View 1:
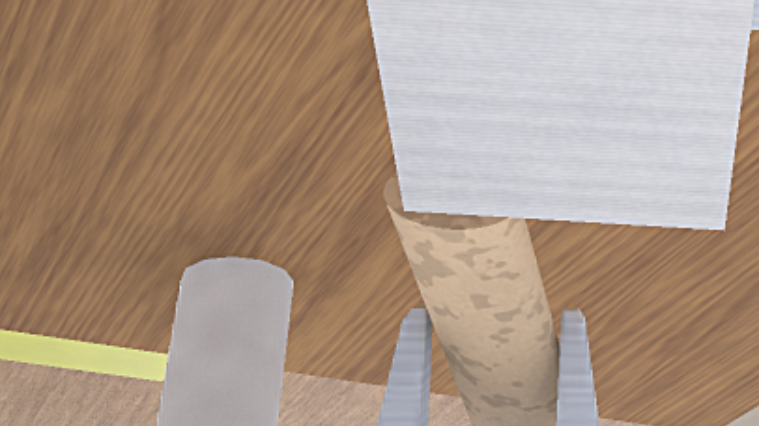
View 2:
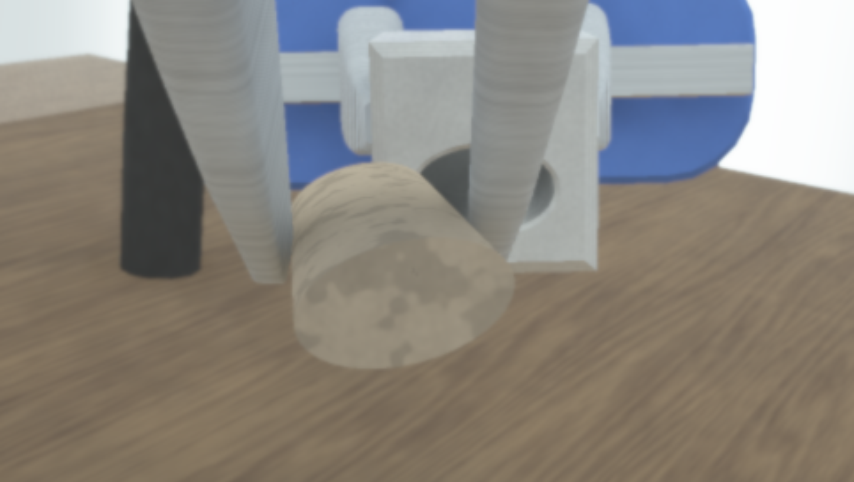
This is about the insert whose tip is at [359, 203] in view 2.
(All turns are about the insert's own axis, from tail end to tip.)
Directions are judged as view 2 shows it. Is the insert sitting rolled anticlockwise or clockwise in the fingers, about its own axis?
Anticlockwise
